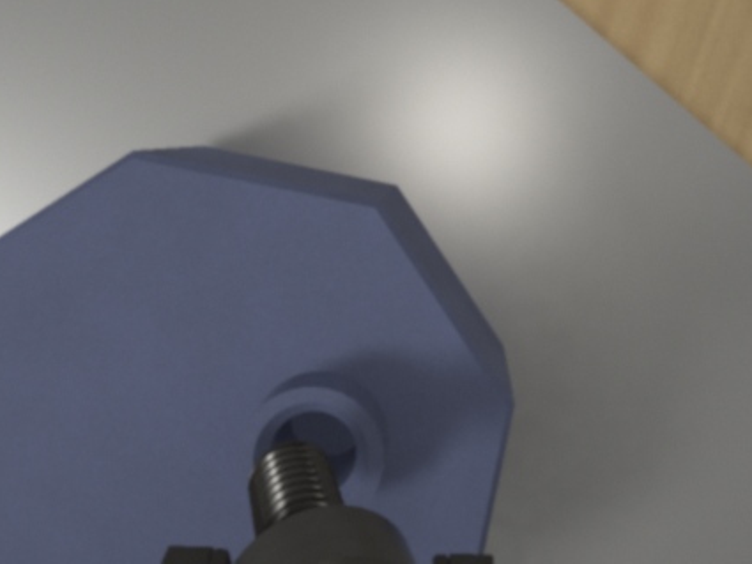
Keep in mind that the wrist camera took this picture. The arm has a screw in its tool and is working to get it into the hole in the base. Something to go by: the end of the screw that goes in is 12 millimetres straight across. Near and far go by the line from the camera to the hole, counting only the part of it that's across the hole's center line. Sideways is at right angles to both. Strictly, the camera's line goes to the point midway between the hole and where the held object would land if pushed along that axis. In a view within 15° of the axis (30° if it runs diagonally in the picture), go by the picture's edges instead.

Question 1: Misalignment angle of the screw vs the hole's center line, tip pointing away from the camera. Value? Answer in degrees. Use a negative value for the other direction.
0
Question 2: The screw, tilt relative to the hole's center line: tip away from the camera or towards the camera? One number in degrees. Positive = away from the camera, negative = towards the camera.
0
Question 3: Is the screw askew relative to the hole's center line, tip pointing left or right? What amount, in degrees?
21 degrees left
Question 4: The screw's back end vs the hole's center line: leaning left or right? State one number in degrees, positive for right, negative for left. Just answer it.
21
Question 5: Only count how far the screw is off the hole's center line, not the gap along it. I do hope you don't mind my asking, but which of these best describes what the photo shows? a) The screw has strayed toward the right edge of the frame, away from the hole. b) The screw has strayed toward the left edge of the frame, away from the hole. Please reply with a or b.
b
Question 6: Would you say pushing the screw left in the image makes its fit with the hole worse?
Yes
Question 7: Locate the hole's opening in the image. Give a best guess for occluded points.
(311, 459)
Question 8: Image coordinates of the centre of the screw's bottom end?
(289, 476)
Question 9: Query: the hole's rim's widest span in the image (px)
89
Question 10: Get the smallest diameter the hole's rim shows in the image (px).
86
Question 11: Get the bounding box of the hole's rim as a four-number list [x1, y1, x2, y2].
[266, 415, 355, 502]
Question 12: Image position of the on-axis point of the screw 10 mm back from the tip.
(299, 517)
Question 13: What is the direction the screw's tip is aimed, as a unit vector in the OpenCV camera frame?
[-0.37, -0.17, 0.91]
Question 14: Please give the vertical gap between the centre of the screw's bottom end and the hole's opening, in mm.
6.1
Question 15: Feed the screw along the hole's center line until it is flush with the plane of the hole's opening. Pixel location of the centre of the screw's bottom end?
(298, 458)
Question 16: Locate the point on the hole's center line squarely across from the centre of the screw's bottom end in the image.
(303, 476)
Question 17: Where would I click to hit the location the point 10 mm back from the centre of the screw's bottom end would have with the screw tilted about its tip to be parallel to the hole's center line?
(273, 509)
